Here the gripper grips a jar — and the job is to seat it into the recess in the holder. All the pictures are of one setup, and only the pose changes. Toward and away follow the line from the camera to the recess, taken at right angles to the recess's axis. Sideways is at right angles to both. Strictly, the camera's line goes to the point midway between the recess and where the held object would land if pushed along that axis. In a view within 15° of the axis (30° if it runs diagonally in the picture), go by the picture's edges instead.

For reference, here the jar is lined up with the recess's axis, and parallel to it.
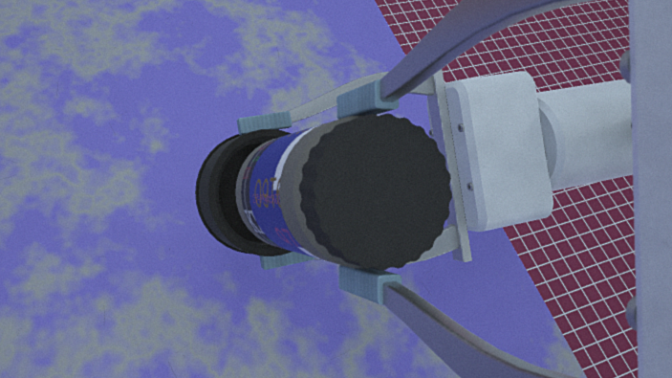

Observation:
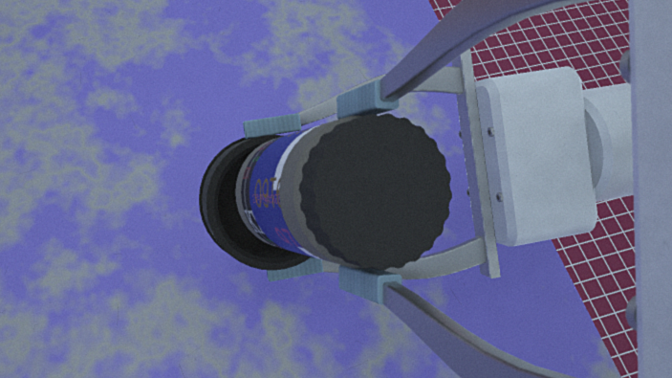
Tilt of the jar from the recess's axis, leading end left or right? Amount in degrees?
left, 6.4°
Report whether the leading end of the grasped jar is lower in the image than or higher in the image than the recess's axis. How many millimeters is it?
higher, 5 mm
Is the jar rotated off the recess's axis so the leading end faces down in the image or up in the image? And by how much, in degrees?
down, 3.2°

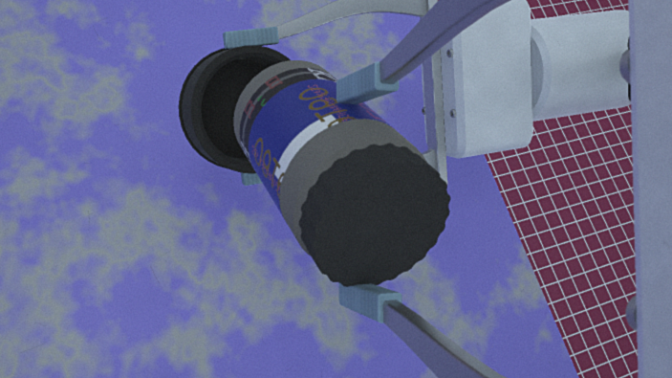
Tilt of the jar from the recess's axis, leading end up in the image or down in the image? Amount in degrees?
up, 21.3°
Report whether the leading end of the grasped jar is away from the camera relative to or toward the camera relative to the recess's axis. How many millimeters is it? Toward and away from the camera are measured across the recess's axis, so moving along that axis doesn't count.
away, 4 mm
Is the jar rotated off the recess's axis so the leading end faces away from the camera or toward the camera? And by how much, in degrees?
toward, 3.6°

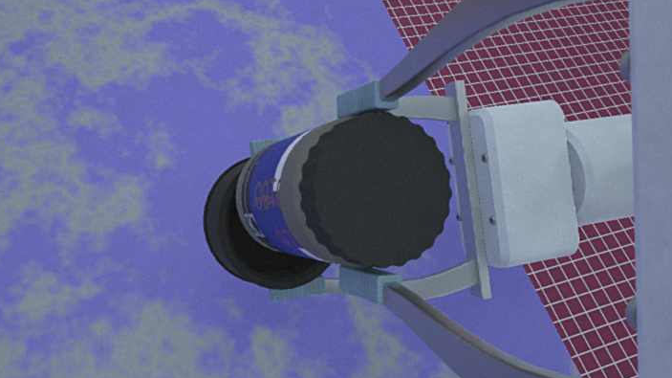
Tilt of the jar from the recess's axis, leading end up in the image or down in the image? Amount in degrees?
down, 1.7°
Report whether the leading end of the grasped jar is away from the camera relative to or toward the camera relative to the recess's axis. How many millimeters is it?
toward, 2 mm
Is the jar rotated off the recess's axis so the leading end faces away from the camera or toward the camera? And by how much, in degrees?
away, 0.3°

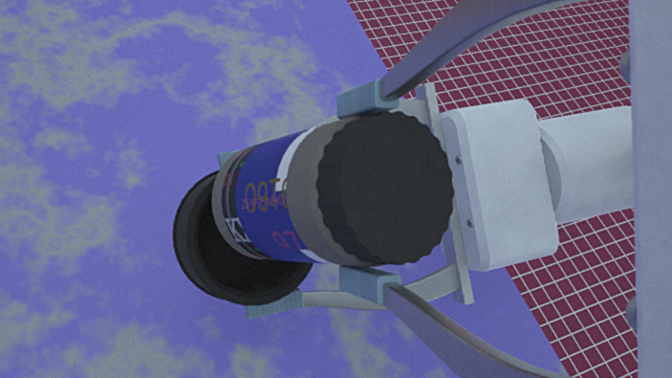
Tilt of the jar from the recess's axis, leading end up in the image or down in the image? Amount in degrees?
down, 1.4°
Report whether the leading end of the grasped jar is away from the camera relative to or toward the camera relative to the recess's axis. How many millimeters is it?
away, 1 mm
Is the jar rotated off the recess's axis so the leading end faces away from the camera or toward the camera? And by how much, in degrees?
toward, 10.8°

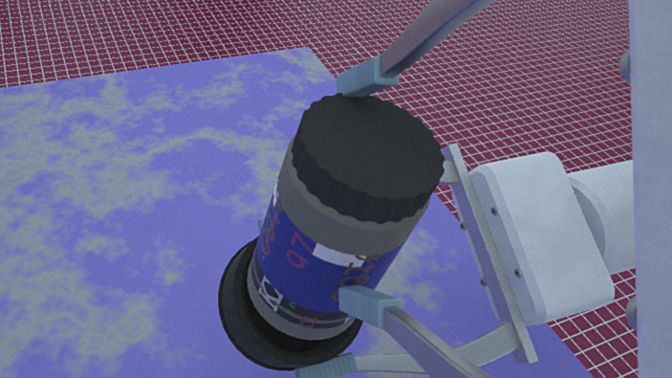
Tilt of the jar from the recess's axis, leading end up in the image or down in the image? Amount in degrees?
down, 20.8°
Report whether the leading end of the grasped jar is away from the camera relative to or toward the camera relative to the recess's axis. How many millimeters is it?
toward, 3 mm
